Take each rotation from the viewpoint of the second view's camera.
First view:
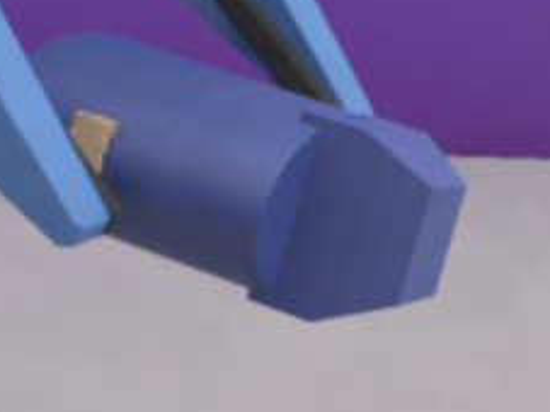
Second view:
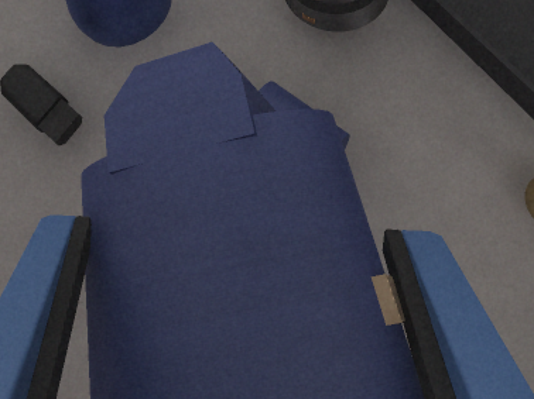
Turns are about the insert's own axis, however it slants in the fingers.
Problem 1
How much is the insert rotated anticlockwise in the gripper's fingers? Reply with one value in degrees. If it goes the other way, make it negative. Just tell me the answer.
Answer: +17.8

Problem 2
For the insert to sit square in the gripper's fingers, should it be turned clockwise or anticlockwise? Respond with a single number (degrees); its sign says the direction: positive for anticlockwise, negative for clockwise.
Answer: -17.8
